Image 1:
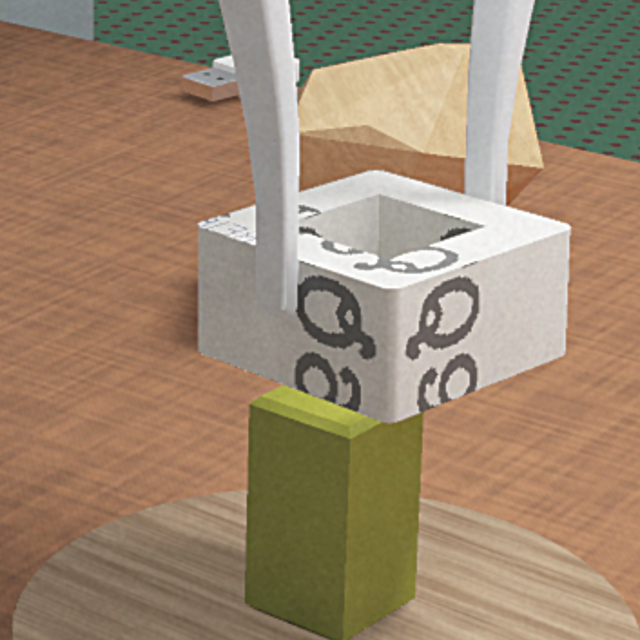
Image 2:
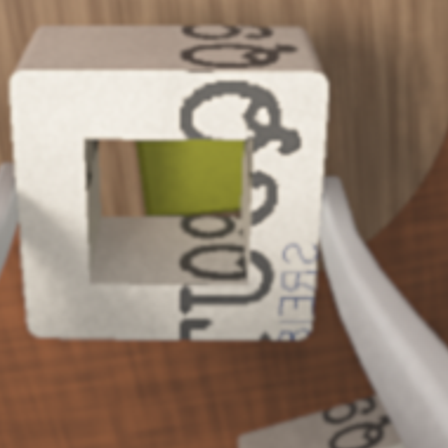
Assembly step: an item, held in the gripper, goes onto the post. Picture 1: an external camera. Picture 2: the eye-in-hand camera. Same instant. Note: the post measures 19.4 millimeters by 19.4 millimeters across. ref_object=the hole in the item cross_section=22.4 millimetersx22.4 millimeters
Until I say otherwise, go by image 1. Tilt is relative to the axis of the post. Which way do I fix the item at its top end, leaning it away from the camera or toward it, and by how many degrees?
Toward the camera, 2°

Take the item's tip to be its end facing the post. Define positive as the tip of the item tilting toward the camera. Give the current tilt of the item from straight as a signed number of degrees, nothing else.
2

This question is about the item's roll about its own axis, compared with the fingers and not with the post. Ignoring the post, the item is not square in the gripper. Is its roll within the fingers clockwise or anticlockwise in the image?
Anticlockwise

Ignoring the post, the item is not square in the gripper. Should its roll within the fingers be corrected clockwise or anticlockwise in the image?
Clockwise

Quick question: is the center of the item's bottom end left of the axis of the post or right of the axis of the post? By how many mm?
6.5 mm right

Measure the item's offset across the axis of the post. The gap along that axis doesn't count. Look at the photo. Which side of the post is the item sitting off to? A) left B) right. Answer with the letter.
B

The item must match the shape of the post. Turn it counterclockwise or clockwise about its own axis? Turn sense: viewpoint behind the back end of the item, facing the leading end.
Counterclockwise

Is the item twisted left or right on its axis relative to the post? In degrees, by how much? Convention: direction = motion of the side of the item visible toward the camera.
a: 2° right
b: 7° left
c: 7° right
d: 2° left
b
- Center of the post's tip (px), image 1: (337, 394)
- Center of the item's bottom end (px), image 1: (381, 353)
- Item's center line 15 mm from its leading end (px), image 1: (383, 261)
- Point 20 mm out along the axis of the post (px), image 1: (341, 273)
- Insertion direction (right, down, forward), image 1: [-0.02, 0.95, 0.31]
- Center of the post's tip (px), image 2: (197, 164)
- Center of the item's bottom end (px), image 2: (171, 153)
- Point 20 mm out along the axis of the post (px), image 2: (199, 217)
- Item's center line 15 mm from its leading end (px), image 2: (169, 196)
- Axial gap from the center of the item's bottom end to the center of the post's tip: 7.3 mm
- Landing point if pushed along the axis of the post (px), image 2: (171, 136)
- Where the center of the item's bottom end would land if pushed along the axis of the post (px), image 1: (379, 396)

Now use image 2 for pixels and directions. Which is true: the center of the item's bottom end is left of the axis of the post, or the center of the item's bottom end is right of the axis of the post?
Left

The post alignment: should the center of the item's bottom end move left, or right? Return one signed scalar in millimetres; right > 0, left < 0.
4.1
